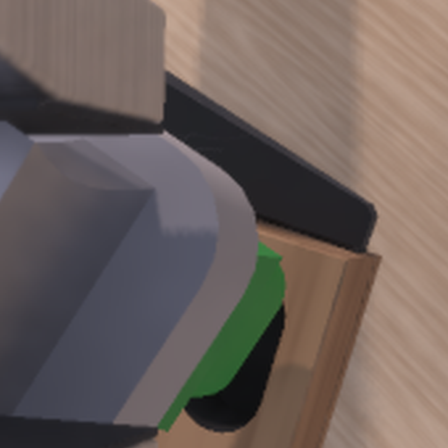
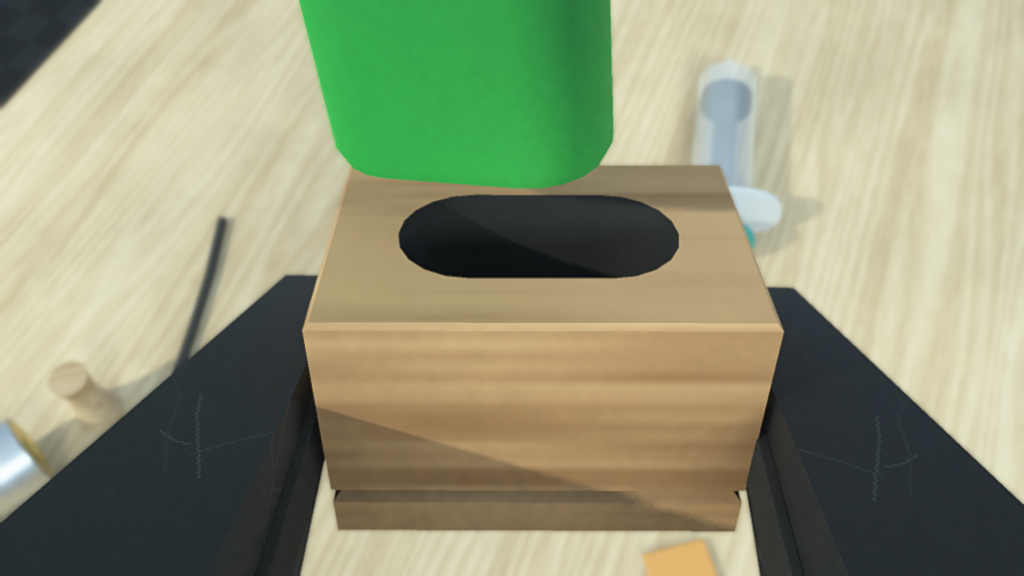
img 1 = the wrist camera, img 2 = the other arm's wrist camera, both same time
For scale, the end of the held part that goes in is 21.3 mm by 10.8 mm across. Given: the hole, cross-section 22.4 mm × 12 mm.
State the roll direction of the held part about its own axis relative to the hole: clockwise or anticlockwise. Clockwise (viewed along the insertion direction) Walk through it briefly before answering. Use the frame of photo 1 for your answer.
Across its tip, its midline runs from (182,384) to (267,256)
Matched to the hole, that would run from (200,393) to (248,246)
So it's rolled about 16° clockwise
Final answer: Clockwise
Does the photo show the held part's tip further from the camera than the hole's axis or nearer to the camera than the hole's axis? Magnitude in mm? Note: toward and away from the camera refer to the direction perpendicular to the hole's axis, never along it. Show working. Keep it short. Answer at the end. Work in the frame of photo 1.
Photo 1: tip at (224,320), hole at (231,352)
Photo 2: tip at (472,145), hole at (538,233)
Let g be the gap along the axis, d the offset away from photo 1's camera, and s the offset downward in photo 1
s ≈ -4.3 mm
In photo 1 it looks -0.3 mm out along the axis: 0.31 g + 0.95 d + 0.04 s = -0.3
In photo 2 it looks 6.5 mm out along the axis: 0.83 g - 0.46 d + 0.31 s = 6.5
Solving: g = 7.9 mm, d = -2.7 mm
Final answer: 2.7 mm nearer
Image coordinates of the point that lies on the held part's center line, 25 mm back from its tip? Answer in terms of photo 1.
(154,310)
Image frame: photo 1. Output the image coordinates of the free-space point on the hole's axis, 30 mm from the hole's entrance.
(153,374)
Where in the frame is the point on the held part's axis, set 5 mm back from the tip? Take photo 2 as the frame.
(464,85)
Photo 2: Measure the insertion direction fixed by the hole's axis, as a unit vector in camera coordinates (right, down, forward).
[0.00, 0.80, 0.60]
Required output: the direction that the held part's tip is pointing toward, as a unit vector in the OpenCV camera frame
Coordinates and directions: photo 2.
[0.10, 0.77, 0.63]
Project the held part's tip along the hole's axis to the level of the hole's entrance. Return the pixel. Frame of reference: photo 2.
(475,233)
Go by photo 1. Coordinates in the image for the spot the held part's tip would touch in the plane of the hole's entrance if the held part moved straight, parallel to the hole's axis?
(242,317)
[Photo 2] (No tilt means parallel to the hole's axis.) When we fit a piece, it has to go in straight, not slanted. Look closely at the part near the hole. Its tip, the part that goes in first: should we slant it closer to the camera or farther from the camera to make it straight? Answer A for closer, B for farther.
A
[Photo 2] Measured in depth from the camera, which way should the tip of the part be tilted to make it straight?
Toward the camera
